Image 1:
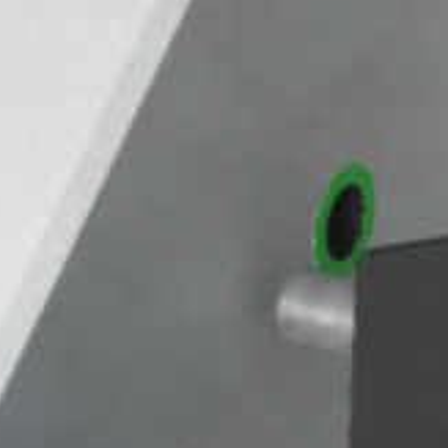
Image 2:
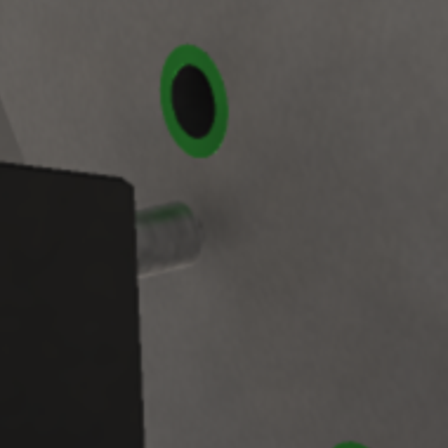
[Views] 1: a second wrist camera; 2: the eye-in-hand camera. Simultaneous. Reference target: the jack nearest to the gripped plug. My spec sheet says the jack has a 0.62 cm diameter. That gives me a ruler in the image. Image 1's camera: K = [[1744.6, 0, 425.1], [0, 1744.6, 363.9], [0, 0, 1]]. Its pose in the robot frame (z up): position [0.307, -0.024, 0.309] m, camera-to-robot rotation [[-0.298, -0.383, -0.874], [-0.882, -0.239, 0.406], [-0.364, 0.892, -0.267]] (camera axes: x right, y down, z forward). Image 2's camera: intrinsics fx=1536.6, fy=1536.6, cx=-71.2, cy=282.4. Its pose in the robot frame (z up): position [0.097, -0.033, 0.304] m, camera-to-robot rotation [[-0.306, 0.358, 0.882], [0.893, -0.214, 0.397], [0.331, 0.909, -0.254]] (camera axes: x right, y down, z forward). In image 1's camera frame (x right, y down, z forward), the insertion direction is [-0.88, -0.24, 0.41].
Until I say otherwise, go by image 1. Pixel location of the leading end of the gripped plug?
[288, 299]

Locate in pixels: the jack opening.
[345, 222]

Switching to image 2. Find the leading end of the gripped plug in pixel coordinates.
[189, 231]

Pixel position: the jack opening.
[193, 101]

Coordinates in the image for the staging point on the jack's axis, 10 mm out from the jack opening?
[88, 123]

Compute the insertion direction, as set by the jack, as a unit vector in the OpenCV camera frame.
[0.89, -0.21, 0.40]

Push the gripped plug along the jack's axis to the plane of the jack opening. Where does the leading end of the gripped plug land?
[203, 228]

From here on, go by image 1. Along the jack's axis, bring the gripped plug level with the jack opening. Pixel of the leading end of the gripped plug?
[273, 295]

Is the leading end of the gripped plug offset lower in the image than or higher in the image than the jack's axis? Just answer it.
lower

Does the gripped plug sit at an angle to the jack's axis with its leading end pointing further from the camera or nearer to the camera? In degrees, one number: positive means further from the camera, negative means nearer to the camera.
0

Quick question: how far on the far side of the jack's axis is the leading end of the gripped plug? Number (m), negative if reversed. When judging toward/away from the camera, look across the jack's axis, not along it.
-0.0083

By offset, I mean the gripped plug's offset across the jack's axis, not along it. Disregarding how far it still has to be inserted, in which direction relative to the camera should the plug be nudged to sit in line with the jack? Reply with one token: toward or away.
away
